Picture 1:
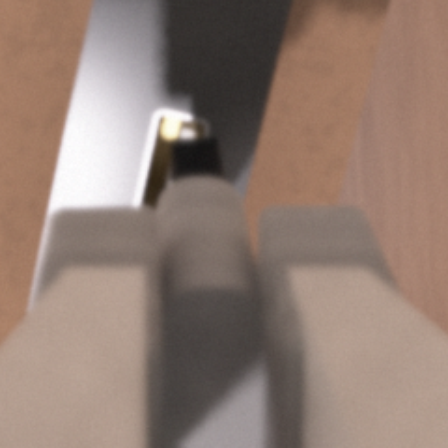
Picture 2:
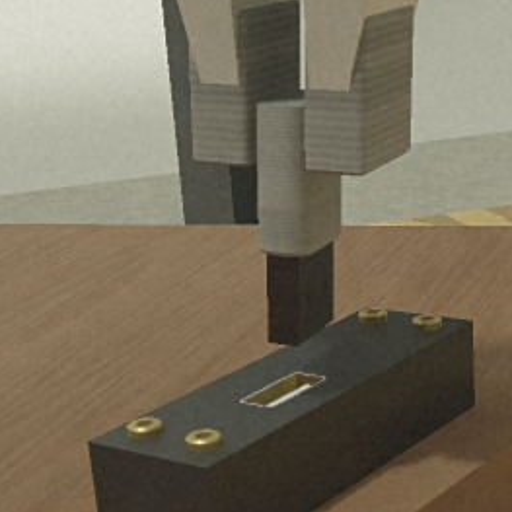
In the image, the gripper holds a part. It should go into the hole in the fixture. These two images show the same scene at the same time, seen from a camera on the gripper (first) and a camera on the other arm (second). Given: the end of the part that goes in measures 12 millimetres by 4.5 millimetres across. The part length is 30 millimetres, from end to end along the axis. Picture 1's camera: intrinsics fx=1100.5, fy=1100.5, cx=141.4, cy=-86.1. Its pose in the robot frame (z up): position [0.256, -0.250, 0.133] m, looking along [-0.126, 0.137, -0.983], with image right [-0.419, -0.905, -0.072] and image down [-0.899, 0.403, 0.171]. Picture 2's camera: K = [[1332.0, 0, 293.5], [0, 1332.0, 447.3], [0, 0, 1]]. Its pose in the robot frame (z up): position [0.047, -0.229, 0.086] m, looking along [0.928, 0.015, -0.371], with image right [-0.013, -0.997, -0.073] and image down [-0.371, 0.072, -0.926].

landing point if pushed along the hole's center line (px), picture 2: [305, 387]
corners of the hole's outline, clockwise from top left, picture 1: [158, 112], [206, 123], [180, 235], [133, 224]
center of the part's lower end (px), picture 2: [301, 331]
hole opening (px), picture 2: [283, 389]
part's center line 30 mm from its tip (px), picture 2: [299, 101]
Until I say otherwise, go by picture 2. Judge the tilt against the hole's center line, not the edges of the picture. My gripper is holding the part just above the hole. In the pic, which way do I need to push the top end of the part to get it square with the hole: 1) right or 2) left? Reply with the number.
2
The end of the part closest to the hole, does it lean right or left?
It leans left.
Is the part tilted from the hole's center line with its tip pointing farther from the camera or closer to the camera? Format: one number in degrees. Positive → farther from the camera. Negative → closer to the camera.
1
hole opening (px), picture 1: [169, 174]
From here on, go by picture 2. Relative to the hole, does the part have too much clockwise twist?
No.
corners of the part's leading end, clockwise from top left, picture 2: [267, 343], [304, 317], [334, 321], [298, 347]
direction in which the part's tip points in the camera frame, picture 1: [0.00, -0.17, 0.99]
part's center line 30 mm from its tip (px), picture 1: [212, 380]
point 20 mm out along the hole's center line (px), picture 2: [272, 244]
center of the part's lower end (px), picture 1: [193, 196]
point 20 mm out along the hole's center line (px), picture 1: [158, 269]
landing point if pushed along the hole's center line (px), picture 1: [195, 163]
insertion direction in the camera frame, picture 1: [0.07, -0.17, 0.98]
